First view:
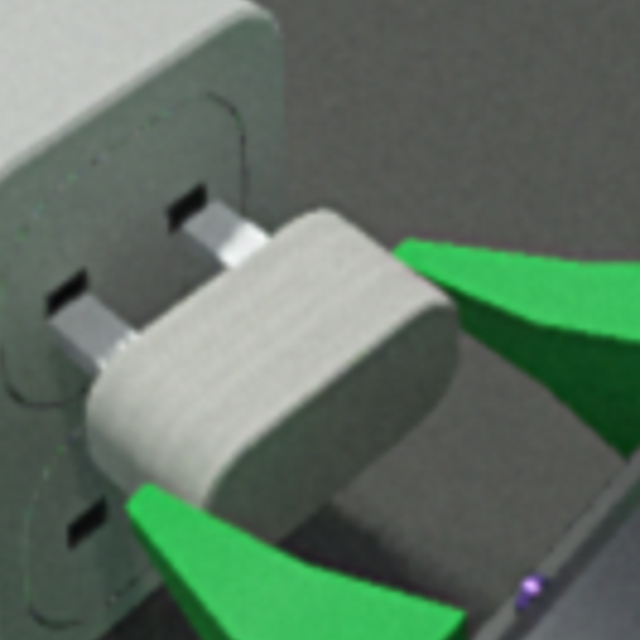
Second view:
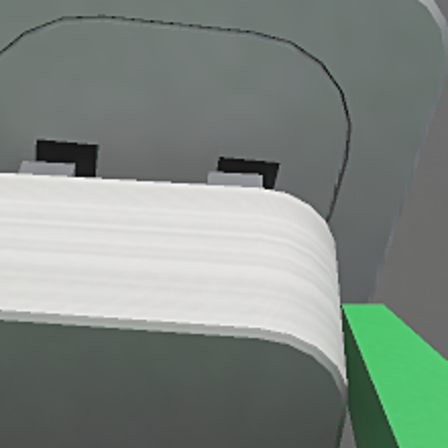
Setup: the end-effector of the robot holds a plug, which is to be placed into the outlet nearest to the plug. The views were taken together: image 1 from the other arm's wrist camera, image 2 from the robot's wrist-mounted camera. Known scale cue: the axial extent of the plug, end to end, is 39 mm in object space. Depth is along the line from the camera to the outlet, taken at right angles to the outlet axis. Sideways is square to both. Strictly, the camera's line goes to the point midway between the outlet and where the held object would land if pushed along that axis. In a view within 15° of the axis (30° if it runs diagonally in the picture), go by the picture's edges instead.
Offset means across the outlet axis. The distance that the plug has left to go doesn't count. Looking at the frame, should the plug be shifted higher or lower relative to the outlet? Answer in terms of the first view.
Higher
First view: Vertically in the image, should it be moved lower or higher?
Higher
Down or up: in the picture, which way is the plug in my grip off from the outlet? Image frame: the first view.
down
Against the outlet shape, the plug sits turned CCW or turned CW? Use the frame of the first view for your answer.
CCW
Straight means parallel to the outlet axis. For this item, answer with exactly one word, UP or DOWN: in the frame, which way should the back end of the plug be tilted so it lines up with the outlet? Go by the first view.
UP
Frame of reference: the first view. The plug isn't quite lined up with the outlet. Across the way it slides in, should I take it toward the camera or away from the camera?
away
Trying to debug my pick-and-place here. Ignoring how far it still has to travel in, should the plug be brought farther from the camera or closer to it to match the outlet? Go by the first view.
Farther
